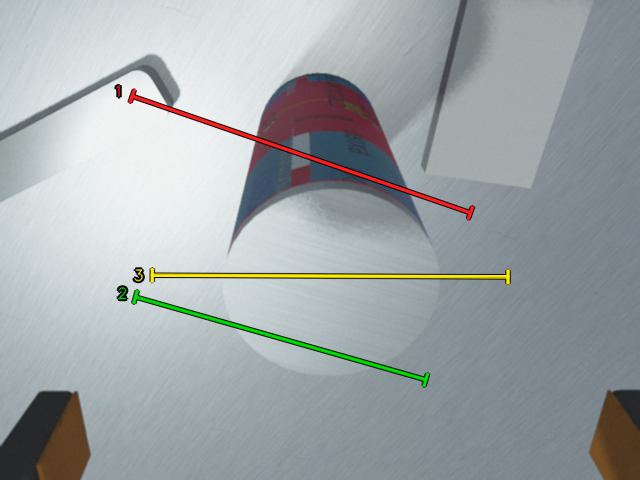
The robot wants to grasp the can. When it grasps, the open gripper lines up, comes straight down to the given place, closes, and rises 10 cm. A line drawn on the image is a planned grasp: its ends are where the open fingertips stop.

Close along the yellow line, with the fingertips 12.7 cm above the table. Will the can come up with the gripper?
Yes
